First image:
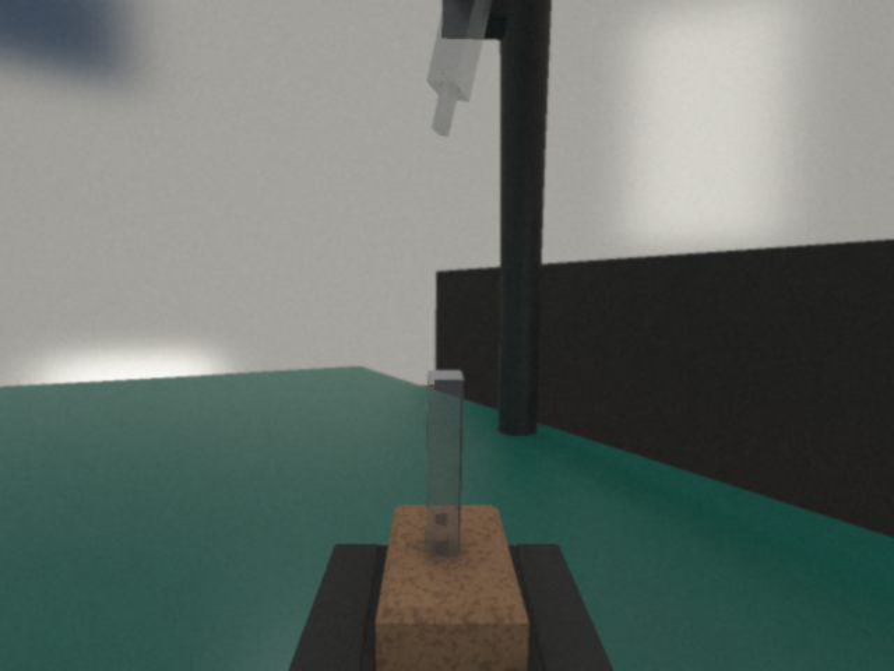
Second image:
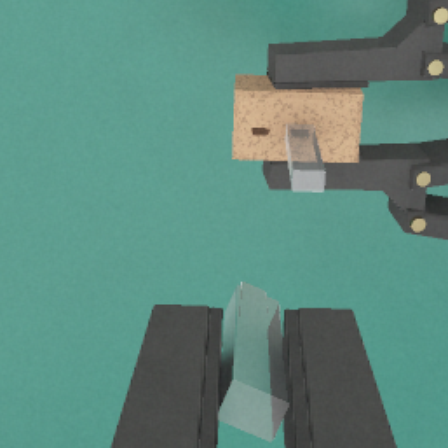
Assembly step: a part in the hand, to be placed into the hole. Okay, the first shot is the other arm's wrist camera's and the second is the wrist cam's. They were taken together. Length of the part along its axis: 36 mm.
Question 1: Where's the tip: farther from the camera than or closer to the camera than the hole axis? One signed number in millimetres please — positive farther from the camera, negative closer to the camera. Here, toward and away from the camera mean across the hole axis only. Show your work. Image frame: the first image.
The first image: tip at [439, 131], hole at [441, 519]
The second image: tip at [252, 290], hole at [260, 131]
Let g be the gap along the axis, d the offset away from the first image's camera, and s the offset to the right in the first image
s ≈ -1.3 mm
In the first image it looks 64.4 mm out along the axis: 0.91 g + 0.42 d = 64.4
In the second image it looks -2.9 mm across the axis (right is positive): -0.99 d + 0.1 s = -2.9
Solving: g = 69.5 mm, d = 2.8 mm
Answer: 2.8

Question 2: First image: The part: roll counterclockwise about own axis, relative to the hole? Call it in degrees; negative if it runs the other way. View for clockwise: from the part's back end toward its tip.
-22

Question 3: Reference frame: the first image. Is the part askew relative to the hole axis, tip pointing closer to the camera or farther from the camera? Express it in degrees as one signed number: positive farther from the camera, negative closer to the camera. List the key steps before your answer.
If it were straight, the part would be seen about 104° from end-on
It's seen about 105° from end-on
Its back end leans 105 - 104 = 1° farther from the camera, so its tip points closer to the camera
Answer: -1

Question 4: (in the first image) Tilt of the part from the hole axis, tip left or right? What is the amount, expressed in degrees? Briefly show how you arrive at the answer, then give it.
Tip at [439, 131]
20 mm back along its center line: [465, 14]
If it were straight, that would be at [441, 10]
The difference has a component of 24.6 px right
At about 5.83 px/mm, that's 24.6 / 5.83 = 4.2 mm
Its back end leans asin(4.2 / 20) = 12° that way, so its tip points left
Answer: 12 deg left

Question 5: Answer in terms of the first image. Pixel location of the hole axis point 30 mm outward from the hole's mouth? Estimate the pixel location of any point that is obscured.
[443, 359]

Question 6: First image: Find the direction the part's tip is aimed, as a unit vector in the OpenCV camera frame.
[-0.23, 0.97, 0.10]

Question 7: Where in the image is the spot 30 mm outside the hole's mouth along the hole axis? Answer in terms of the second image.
[263, 181]

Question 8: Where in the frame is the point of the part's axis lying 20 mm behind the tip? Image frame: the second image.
[252, 346]

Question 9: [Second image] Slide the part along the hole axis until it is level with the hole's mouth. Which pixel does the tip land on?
[250, 135]

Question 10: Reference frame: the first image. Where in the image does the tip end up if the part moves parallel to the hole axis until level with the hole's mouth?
[434, 512]

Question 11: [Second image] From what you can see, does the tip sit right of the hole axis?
No
